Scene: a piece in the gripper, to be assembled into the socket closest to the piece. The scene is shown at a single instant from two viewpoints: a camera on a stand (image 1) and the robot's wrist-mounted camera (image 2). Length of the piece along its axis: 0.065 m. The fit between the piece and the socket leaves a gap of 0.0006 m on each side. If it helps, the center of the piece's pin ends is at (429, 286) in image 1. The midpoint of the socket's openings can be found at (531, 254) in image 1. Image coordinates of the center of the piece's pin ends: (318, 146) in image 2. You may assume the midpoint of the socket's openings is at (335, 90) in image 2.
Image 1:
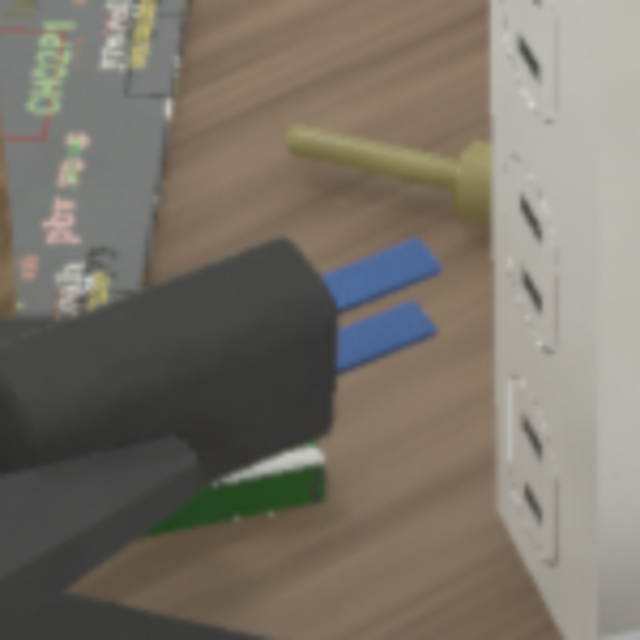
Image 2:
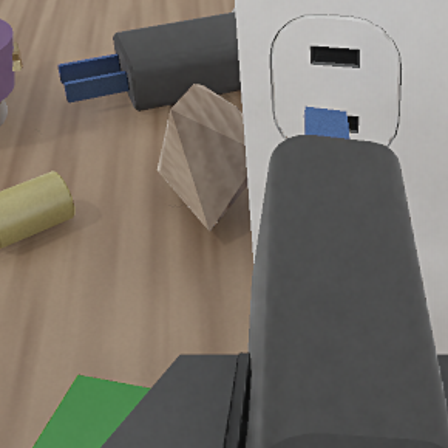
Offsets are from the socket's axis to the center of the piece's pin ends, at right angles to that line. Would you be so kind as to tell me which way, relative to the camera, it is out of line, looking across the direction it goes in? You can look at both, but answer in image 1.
Away from the camera
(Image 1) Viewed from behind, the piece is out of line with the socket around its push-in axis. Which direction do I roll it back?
Counterclockwise
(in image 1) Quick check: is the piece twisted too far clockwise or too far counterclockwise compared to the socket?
clockwise
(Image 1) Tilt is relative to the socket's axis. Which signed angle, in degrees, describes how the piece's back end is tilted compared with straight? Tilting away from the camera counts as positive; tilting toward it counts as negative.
-9°
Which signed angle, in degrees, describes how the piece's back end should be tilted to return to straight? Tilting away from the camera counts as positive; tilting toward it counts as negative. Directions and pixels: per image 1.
+9°
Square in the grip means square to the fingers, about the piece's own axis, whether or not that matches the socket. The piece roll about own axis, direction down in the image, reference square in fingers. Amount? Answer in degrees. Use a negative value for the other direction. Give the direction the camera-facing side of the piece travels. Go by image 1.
10
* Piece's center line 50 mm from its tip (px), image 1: (102, 417)
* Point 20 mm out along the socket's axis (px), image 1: (392, 285)
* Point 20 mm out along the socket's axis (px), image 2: (312, 156)
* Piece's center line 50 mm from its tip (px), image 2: (332, 413)
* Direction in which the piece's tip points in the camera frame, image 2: [-0.05, -0.56, 0.83]
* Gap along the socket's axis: 14.8 mm
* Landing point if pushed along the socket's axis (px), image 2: (334, 99)
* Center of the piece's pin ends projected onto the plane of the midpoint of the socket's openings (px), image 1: (531, 263)
